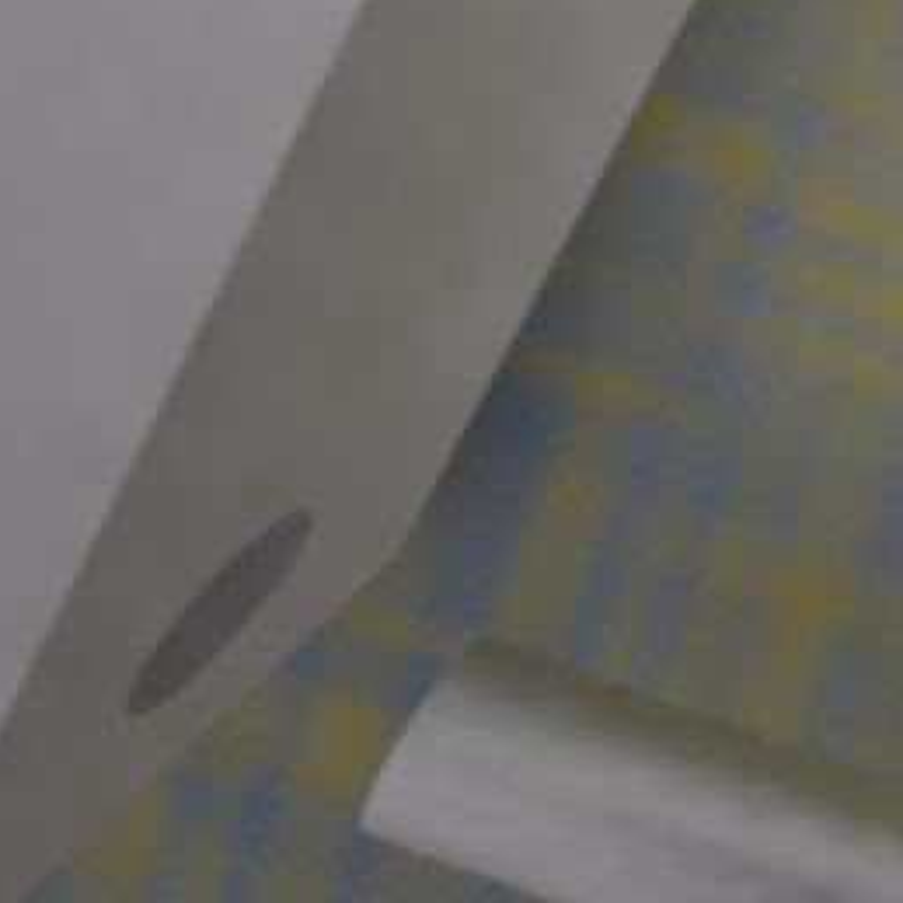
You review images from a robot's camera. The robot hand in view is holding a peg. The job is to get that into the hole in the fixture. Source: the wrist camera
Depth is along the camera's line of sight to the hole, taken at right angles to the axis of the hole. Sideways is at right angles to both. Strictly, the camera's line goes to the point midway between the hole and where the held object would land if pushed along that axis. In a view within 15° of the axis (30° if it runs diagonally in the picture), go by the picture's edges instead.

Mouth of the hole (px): (225, 608)
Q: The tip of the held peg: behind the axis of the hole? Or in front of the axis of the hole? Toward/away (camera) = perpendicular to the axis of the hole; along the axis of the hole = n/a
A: In front
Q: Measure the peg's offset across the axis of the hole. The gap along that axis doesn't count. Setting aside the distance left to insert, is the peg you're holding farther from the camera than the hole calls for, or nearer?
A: Nearer
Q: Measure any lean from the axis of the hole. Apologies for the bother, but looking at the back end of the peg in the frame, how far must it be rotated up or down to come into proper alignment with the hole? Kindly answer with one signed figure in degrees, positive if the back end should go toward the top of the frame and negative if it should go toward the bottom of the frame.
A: -5°
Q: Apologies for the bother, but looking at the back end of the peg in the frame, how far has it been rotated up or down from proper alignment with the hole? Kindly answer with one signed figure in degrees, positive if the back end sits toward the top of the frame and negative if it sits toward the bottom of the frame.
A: +5°
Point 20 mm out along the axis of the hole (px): (764, 874)
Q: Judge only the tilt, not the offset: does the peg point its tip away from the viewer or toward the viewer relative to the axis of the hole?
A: Away
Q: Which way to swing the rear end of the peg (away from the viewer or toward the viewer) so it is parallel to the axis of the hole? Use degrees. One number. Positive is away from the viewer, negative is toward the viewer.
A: 5
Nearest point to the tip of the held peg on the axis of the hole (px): (445, 717)
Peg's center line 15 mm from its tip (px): (860, 887)
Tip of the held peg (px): (430, 729)
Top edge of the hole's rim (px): (311, 509)
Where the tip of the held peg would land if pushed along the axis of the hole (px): (204, 617)
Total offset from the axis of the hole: 1 mm
